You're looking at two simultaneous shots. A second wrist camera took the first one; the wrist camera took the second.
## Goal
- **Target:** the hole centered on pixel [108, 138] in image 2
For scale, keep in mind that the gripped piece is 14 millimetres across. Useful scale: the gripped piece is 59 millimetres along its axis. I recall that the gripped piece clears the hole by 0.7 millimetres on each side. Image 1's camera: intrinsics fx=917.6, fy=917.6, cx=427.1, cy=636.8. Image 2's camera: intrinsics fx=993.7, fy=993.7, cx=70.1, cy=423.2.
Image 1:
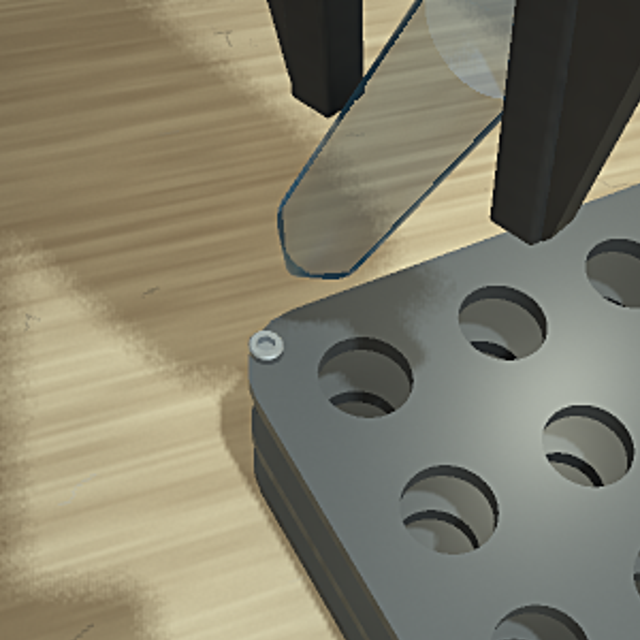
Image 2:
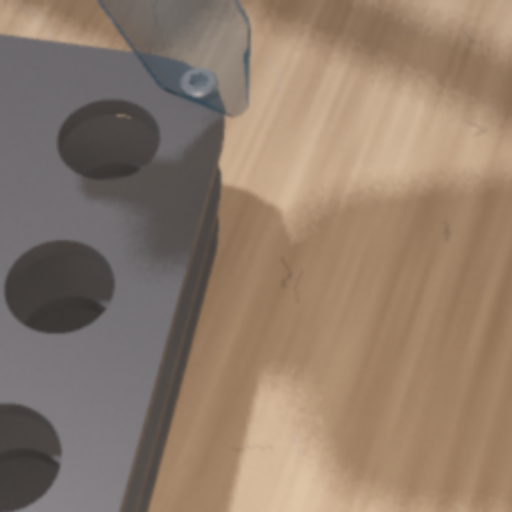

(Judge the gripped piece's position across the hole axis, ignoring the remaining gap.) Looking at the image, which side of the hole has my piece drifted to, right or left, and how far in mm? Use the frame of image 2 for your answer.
Right, 18.5 mm
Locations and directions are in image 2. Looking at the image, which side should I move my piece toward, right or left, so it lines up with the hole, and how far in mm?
Left, 18.5 mm
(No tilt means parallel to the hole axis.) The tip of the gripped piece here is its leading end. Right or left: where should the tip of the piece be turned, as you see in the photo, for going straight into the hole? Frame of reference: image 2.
left
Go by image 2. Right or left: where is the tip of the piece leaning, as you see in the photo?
right
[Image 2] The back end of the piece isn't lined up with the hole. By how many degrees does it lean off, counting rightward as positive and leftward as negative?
-25°
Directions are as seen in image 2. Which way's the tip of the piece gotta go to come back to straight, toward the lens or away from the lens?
Toward
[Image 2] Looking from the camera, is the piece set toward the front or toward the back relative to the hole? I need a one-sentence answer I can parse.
It is set toward the front.
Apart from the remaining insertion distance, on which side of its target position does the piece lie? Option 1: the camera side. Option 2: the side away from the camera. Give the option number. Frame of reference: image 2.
1
